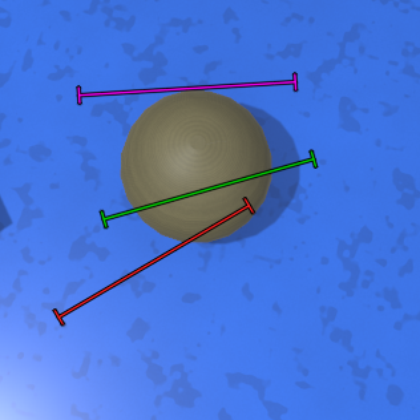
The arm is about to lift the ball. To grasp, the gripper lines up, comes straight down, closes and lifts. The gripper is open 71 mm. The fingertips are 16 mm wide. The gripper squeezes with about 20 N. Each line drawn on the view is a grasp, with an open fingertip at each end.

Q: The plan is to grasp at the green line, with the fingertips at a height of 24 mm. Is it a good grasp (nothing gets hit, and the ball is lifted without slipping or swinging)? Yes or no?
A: Yes
